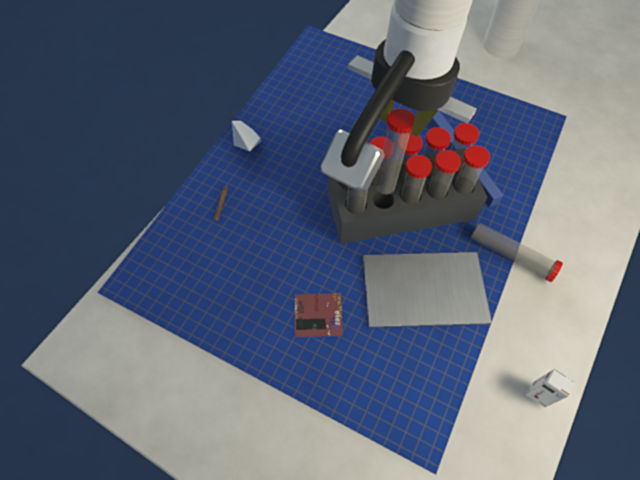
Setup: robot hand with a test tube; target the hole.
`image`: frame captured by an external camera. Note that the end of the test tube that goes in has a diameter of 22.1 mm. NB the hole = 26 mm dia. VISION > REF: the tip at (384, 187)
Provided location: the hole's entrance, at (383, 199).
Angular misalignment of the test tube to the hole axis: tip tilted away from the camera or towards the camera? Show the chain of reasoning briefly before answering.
Tip at (384, 187)
50 mm back along its center line: (392, 157)
If it were straight, that would be at (390, 159)
The difference has a component of 2.6 px away from the camera
At about 0.75 px/mm, that's 2.6 / 0.75 = 3.5 mm
Its tail end leans asin(3.5 / 50) = 4° that way, so its tip points towards the camera
Answer: towards
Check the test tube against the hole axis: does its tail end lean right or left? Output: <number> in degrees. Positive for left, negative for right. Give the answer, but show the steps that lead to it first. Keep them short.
Tip at (384, 187)
50 mm back along its center line: (392, 157)
If it were straight, that would be at (390, 159)
The difference has a component of 1.4 px right
At about 0.96 px/mm, that's 1.4 / 0.96 = 1.5 mm
Its tail end leans asin(1.5 / 50) = 2° that way, so its tip points left
Answer: -2
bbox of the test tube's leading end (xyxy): [376, 180, 393, 194]
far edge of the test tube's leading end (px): (386, 180)
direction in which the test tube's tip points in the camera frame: [-0.05, 0.53, 0.84]
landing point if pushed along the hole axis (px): (382, 200)
